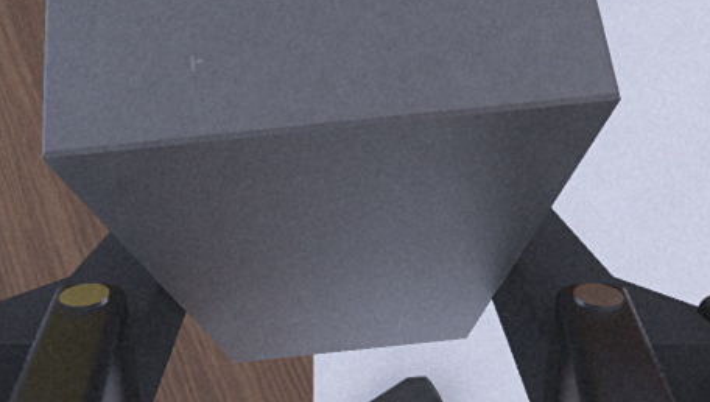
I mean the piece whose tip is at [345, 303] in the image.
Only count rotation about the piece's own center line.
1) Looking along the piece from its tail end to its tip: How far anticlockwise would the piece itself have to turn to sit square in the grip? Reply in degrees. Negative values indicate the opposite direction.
-6

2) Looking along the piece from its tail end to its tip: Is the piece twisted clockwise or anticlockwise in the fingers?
anticlockwise

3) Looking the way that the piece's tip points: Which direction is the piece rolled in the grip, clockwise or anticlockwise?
anticlockwise
